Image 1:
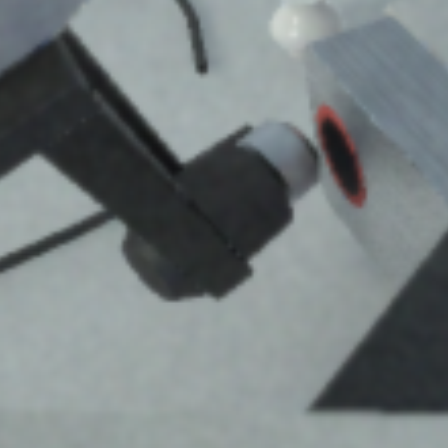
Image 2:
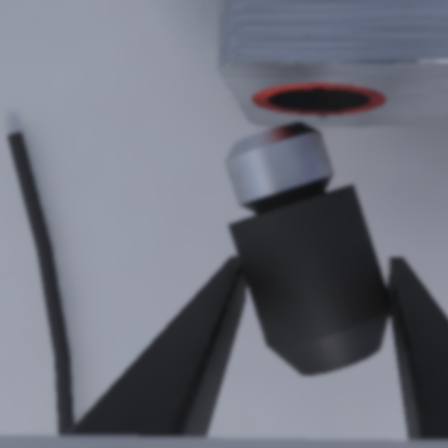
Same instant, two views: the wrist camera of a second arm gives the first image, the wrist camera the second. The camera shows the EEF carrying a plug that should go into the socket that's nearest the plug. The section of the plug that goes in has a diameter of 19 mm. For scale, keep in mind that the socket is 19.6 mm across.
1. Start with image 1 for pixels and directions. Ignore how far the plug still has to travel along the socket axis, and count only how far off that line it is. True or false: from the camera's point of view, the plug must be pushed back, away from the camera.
False
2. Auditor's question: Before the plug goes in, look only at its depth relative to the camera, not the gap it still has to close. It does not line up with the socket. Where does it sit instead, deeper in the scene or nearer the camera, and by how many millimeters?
Deeper in the scene, 8 mm
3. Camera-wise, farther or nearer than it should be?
Farther
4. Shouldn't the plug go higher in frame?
No
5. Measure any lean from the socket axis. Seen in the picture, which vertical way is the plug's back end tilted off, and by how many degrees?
Down, 18°
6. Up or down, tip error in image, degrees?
Up 18°
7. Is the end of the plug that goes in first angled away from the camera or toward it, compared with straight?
away
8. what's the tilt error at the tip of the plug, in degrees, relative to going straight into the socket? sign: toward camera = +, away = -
-8°
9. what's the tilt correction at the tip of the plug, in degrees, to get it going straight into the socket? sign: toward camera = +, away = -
+8°
